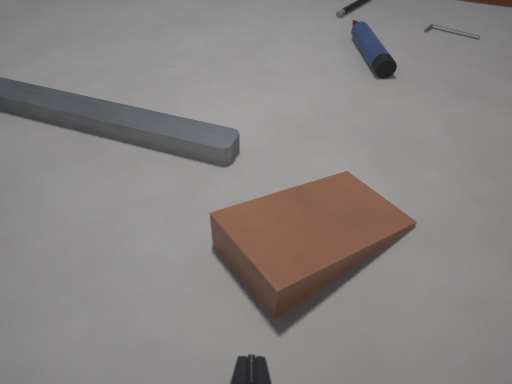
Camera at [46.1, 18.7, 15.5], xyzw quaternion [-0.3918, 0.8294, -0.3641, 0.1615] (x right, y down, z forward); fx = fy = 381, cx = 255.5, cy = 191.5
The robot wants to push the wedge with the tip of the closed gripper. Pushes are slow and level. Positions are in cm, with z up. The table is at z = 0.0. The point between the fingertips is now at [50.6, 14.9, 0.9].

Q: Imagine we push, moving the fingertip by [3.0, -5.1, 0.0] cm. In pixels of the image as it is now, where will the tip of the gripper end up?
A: [293, 249]

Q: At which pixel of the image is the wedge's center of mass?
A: [300, 235]

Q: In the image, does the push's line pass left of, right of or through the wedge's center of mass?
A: Through it

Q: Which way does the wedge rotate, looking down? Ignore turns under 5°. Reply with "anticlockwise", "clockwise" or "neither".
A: neither
